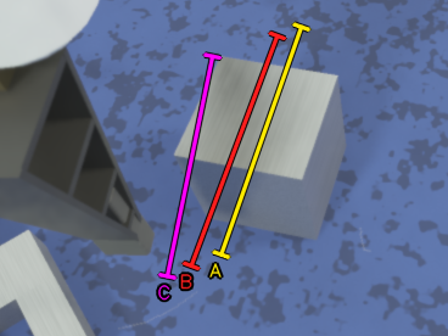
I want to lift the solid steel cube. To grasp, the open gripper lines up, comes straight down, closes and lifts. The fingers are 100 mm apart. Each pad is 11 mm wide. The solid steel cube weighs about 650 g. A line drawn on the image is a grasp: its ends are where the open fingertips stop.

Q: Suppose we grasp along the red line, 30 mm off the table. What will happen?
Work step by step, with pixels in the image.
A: Open fingertips: (191, 265) and (277, 35)
Way in: clear.
The fingers overlap it by 14 mm from their tips.
Width at the pads: 43 mm
Once gripped, the pads press on it head-on.
Weight: about 650 g
Center of mass: (269, 150), 9 mm horizontally from the middle of where it's gripped
The pads can hold that.
Answer: It's held firmly, and lifts cleanly.
